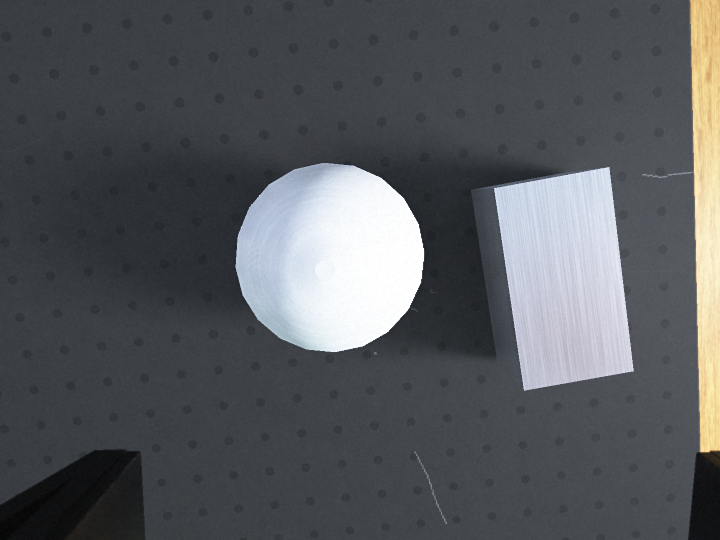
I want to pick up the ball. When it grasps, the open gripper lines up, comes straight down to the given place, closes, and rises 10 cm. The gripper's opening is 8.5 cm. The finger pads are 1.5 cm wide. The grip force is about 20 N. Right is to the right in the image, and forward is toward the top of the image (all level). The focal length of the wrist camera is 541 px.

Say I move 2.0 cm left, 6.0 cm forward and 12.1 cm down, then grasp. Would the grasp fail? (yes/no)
yes
